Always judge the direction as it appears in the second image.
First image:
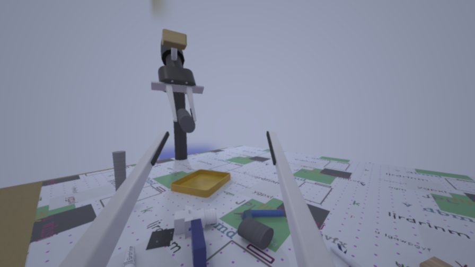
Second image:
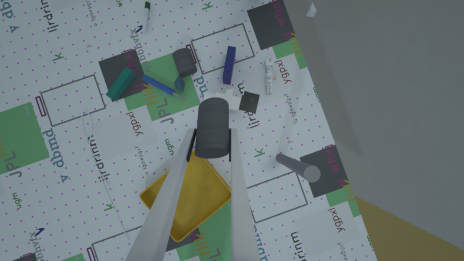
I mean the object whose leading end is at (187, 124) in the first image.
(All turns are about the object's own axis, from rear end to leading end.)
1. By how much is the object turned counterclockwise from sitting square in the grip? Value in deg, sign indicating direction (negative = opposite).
-24.3

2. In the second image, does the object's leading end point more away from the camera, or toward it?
away

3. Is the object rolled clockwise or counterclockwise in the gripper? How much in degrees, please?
24.3° clockwise
